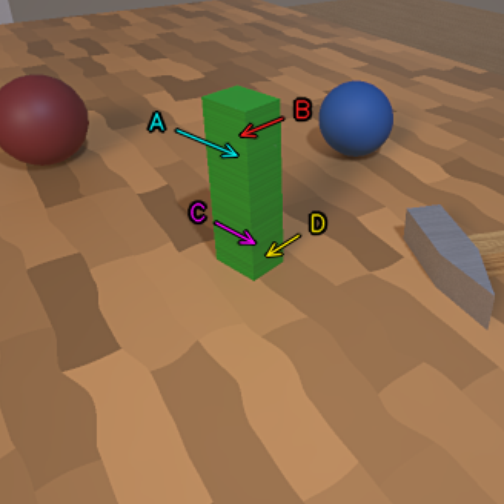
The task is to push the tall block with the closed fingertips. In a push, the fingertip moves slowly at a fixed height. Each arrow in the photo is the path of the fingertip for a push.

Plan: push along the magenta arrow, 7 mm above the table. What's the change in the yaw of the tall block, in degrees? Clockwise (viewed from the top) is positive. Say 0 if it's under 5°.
33
